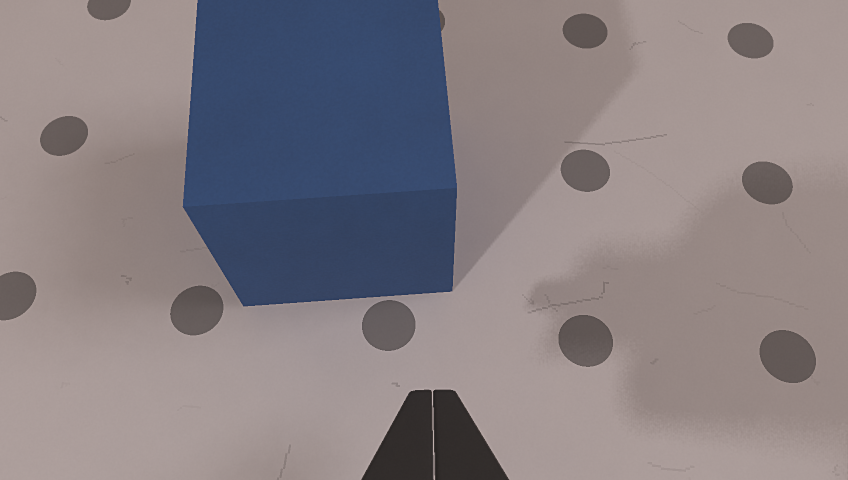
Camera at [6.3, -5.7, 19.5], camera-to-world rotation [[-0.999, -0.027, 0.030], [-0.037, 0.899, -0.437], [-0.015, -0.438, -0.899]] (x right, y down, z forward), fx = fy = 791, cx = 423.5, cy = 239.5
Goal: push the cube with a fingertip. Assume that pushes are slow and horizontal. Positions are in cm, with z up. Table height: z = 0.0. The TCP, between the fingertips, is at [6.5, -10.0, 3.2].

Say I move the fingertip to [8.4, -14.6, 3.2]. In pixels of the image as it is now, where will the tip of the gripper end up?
[357, 202]

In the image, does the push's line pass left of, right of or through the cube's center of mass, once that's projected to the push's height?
Through it

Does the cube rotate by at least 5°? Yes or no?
No

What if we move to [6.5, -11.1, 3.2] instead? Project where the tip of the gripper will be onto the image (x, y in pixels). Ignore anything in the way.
[434, 343]

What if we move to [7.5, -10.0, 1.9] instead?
[386, 410]

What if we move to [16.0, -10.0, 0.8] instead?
[39, 409]

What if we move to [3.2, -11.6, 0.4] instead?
[568, 365]

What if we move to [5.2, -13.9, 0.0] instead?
[485, 285]
